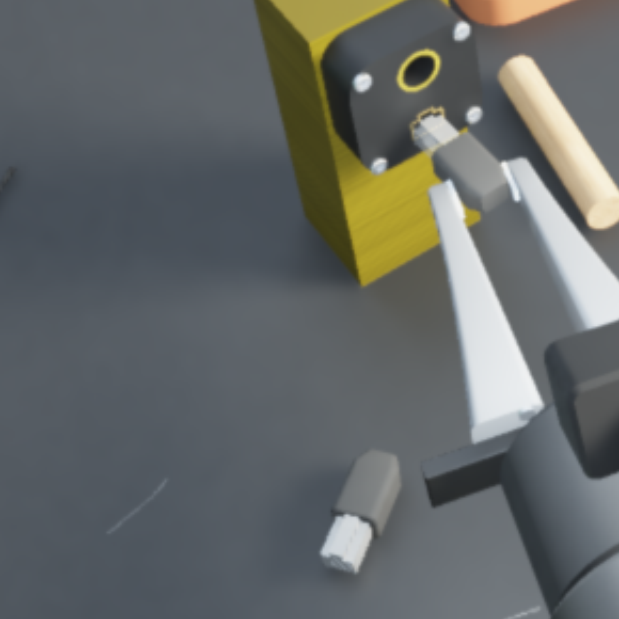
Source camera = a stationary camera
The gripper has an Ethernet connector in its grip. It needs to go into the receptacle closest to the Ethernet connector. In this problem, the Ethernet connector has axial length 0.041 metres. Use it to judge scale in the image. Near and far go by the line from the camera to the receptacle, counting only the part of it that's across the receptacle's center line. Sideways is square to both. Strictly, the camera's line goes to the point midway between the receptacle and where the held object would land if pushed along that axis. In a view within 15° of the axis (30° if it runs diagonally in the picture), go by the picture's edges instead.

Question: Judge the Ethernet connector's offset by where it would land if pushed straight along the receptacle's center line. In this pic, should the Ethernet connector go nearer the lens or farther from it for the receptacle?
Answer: Farther

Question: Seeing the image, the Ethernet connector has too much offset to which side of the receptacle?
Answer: The left

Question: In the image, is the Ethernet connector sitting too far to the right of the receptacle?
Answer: No
